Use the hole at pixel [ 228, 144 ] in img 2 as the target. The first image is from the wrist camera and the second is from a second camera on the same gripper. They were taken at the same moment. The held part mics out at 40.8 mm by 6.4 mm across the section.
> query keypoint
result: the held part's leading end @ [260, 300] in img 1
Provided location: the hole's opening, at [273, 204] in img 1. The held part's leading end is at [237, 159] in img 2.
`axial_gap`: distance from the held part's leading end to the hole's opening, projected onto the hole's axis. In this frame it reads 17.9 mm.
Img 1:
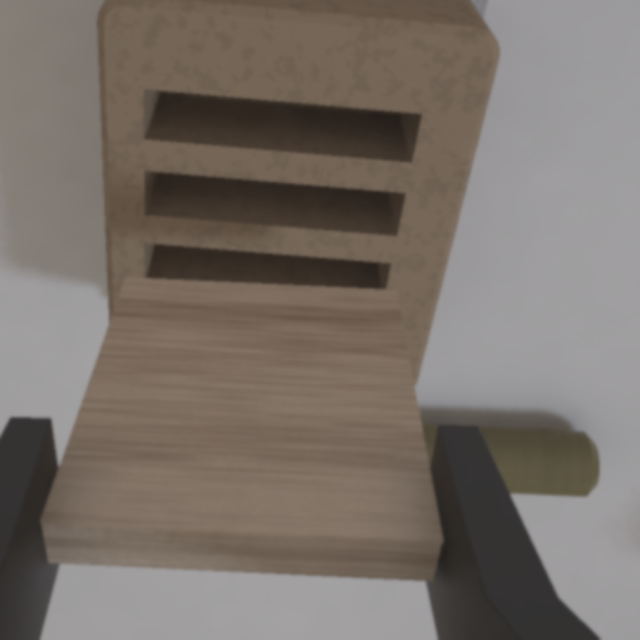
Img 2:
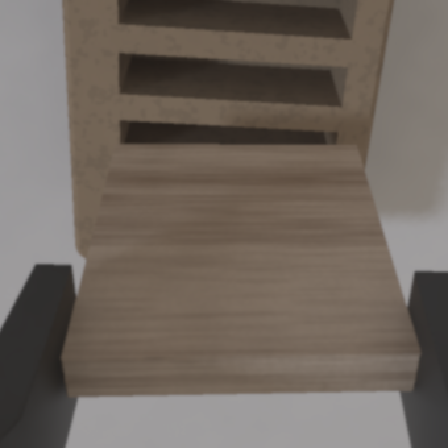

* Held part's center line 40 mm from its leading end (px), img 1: [244, 502]
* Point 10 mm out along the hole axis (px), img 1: [272, 235]
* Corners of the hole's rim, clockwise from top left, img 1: [144, 170], [406, 193], [397, 236], [144, 215]
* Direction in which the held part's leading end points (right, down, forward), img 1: [0.03, -0.54, 0.84]
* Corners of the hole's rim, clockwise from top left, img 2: [119, 119], [338, 132], [332, 168], [120, 157]
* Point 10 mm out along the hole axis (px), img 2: [228, 170]
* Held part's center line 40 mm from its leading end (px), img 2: [242, 332]
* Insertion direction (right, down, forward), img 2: [-0.04, -0.48, 0.88]
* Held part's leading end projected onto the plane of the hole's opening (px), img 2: [236, 114]
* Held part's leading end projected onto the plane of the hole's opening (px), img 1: [263, 238]

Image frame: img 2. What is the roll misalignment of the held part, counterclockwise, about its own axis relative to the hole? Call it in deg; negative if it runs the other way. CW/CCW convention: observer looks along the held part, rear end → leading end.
3

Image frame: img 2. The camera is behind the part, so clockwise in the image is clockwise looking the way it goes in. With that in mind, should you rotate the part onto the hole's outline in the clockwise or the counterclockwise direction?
Rotate it in the clockwise direction.

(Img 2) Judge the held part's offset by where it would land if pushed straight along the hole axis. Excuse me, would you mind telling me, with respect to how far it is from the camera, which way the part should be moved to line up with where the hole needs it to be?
Farther from the camera

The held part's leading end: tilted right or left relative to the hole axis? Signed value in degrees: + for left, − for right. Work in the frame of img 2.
1

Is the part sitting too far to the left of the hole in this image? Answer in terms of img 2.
No

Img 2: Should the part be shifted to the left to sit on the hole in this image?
Yes
